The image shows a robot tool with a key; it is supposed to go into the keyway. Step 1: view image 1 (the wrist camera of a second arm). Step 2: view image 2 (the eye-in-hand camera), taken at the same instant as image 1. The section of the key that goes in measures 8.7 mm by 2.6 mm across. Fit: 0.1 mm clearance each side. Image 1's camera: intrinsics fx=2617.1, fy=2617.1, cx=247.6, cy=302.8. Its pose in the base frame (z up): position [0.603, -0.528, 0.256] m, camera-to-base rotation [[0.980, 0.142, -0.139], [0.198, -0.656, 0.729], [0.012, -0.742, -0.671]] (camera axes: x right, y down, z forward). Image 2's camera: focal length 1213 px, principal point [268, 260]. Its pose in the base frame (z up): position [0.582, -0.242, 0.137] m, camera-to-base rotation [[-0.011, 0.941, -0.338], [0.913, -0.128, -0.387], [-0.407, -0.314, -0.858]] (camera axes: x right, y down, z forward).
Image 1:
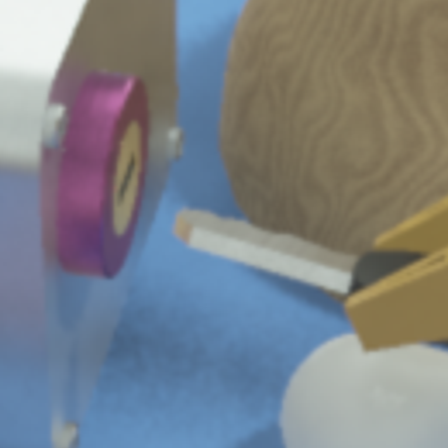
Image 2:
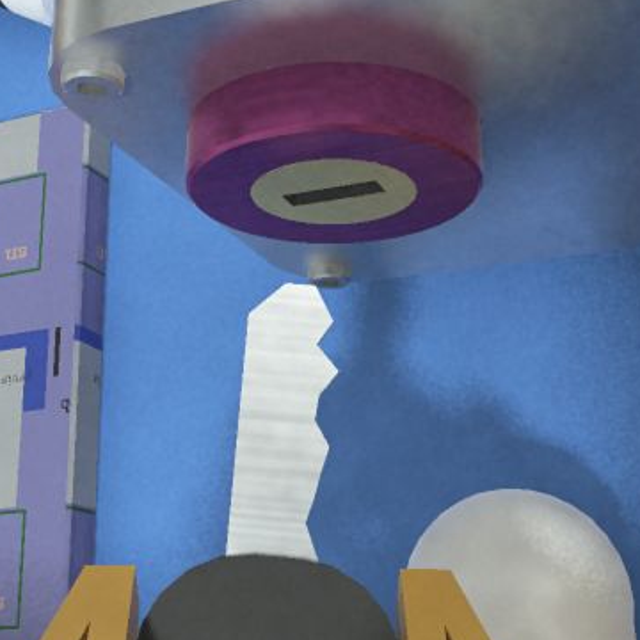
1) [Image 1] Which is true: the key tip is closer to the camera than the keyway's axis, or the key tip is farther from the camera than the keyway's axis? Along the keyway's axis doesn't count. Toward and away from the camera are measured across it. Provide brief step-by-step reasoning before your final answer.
Image 1: tip at [177, 220], keyway at [126, 178]
Image 2: tip at [300, 287], keyway at [333, 193]
Let g be the gap along the axis, d the offset away from image 1's camera, and s the offset downward in image 1
s ≈ 4.4 mm
In image 1 it looks 7.1 mm out along the axis: 0.98 g + 0.19 d = 7.1
In image 2 it looks -3.0 mm across the axis (right is positive): 0.94 d - 0.34 s = -3.0
Solving: g = 7.6 mm, d = -1.6 mm
Final answer: Closer
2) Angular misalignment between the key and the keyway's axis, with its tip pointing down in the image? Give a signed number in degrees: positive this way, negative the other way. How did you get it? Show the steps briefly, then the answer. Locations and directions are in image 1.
Tip at [177, 220]
20 mm back along its center line: [327, 265]
If it were straight, that would be at [333, 242]
The difference has a component of 23.8 px down in the image
At about 7.98 px/mm, that's 23.8 / 7.98 = 3.0 mm
Its tail end leans asin(3.0 / 20) = 9° that way, so its tip points up in the image
Final answer: -9
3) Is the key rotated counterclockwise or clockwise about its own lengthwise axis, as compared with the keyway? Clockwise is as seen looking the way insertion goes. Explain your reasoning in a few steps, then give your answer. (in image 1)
Across its tip, its midline runs from [175, 230] to [179, 211]
Matched to the keyway, that would run from [176, 228] to [178, 213]
So it's rolled about 24° clockwise
Final answer: Clockwise
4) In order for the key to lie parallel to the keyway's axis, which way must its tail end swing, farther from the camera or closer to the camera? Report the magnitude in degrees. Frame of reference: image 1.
2° farther
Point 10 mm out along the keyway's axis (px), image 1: [203, 188]
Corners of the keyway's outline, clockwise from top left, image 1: [134, 148], [135, 165], [118, 208], [118, 191]
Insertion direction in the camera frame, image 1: [-0.98, -0.14, 0.14]
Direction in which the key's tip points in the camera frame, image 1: [-0.94, -0.29, 0.17]
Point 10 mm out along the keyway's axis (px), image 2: [334, 300]
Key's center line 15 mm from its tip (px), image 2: [285, 456]
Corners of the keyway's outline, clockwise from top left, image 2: [281, 195], [375, 179], [386, 191], [293, 206]
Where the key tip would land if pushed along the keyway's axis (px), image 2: [300, 209]
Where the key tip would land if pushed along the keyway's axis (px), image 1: [119, 212]
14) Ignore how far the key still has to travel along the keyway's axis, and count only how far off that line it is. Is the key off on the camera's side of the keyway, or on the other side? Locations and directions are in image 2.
the other side
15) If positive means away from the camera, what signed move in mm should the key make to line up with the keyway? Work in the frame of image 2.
-3.7 mm
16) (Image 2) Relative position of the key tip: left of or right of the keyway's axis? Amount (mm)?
3.0 mm left
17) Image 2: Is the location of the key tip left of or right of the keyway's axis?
Left
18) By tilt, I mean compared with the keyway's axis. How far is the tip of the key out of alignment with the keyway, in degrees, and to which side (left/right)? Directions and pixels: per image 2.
5 degrees, right
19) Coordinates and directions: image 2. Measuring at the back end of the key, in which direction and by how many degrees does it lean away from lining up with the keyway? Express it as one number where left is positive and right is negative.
+5°
